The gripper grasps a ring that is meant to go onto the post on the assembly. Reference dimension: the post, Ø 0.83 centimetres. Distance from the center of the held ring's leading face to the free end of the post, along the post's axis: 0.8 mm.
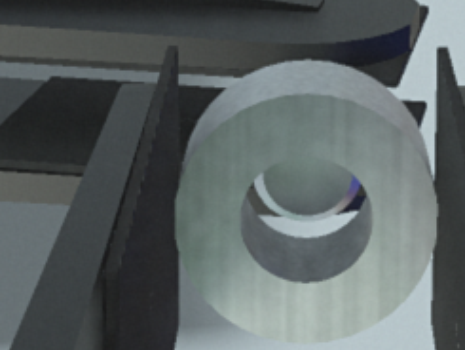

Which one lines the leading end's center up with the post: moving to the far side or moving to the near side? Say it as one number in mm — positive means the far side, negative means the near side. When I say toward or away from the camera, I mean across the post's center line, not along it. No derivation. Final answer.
-0.1
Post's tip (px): (307, 173)
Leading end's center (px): (306, 178)
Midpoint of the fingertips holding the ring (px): (306, 185)
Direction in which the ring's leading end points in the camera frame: [-0.03, -0.16, 0.99]
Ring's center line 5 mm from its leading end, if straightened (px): (306, 205)
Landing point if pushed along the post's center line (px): (306, 174)
